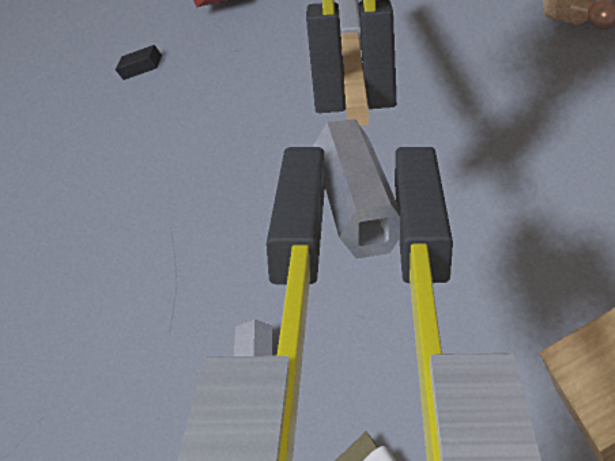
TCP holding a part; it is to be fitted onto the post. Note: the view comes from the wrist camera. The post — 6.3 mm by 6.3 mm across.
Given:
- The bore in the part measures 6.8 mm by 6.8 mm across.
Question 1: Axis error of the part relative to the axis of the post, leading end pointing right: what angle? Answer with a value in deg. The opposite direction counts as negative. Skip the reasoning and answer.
-9
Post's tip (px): (357, 116)
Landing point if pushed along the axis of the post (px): (340, 116)
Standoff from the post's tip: 12.9 mm
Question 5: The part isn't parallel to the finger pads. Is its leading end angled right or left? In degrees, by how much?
12 deg left
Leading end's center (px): (341, 141)
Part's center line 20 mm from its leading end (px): (356, 184)
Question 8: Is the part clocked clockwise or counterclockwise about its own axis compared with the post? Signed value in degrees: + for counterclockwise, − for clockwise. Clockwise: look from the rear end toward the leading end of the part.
-3
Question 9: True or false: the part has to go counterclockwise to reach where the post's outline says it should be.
True.
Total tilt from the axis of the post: 9 deg
